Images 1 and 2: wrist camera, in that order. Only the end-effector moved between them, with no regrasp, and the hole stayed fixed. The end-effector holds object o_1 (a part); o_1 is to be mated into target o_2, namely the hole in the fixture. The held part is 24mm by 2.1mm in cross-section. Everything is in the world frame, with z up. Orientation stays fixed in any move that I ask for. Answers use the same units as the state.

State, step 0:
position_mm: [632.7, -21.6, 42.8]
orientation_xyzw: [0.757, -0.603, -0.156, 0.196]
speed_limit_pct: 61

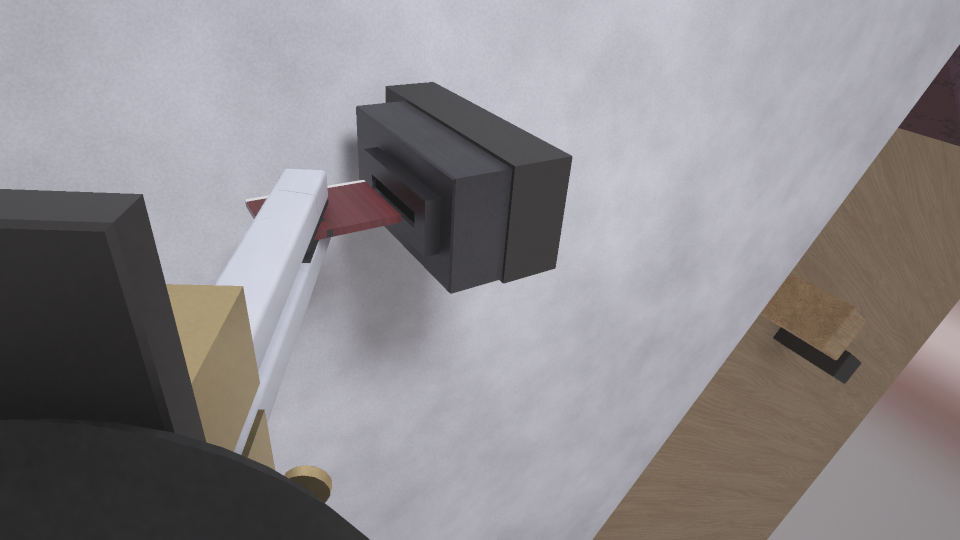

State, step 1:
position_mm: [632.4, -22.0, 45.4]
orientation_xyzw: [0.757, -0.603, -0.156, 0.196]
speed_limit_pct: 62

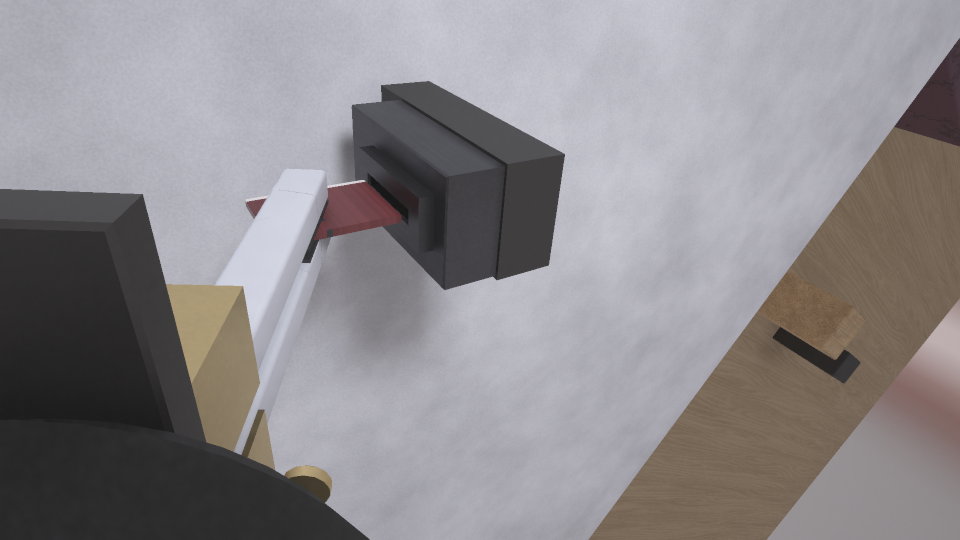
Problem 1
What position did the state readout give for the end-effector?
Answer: [632.4, -22.0, 45.4]

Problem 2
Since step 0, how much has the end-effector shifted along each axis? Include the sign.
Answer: [-0.3, -0.4, 2.6]

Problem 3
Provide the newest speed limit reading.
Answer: 62%
